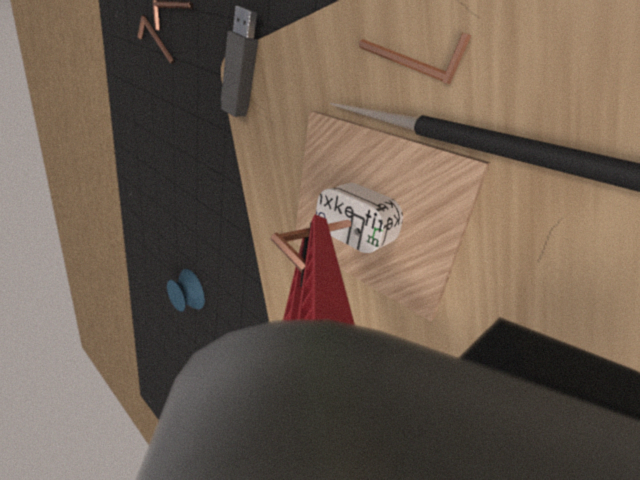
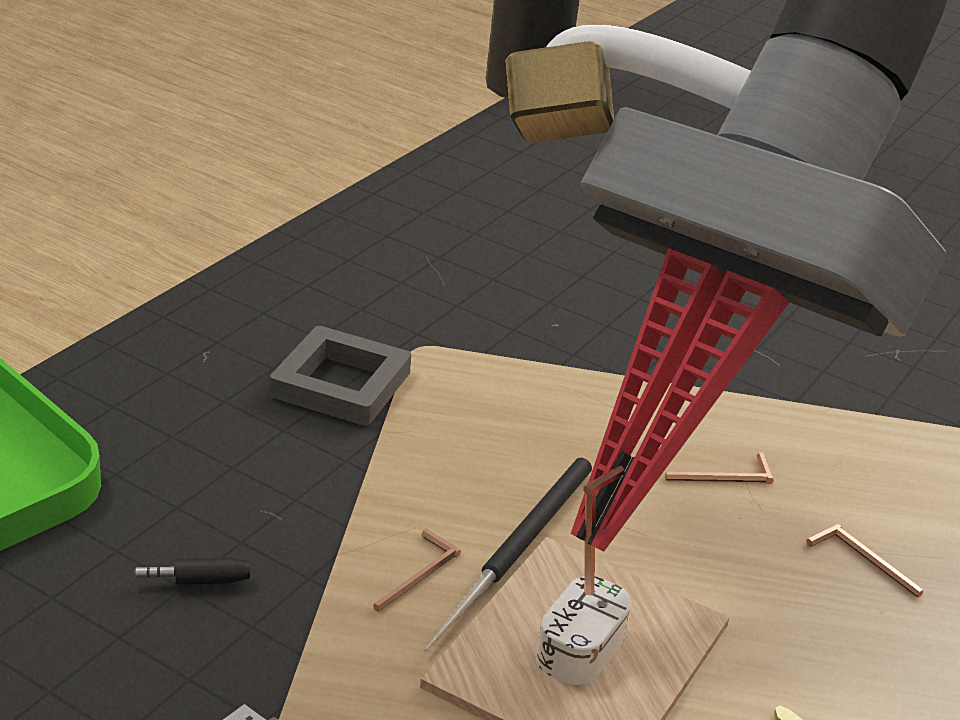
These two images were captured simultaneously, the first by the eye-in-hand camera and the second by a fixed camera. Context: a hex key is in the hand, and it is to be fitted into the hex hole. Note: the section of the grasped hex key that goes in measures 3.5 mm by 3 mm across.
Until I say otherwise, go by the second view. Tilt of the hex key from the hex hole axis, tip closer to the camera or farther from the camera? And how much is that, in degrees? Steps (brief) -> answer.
Tip at (589, 592)
30 mm back along its center line: (590, 519)
If it were straight, that would be at (600, 523)
The difference has a component of 3.3 px farther from the camera
At about 1.95 px/mm, that's 3.3 / 1.95 = 1.7 mm
Its back end leans asin(1.7 / 30) = 3° that way, so its tip points closer to the camera
So: closer, 3°

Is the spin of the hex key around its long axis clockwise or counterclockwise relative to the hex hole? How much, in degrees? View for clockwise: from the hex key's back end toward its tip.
Can't tell exactly from this view: somewhere between 34° clockwise and 0°. A closer look or another angle would help.

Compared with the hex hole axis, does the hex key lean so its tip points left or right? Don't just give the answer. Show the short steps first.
Tip at (589, 592)
30 mm back along its center line: (590, 519)
If it were straight, that would be at (600, 523)
The difference has a component of 11.3 px left
At about 3.1 px/mm, that's 11.3 / 3.1 = 3.6 mm
Its back end leans asin(3.6 / 30) = 7° that way, so its tip points right
So: right
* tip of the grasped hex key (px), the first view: (348, 223)
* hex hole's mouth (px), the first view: (356, 231)
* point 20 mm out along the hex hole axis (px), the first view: (326, 244)
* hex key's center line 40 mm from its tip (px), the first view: (281, 238)
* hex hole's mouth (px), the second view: (601, 603)
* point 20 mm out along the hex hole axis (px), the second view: (609, 558)
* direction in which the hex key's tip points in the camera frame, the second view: [0.03, 0.87, 0.49]
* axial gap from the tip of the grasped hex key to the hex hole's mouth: 4.3 mm
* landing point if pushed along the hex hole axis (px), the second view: (587, 602)
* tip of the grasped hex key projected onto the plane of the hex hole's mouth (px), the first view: (354, 220)
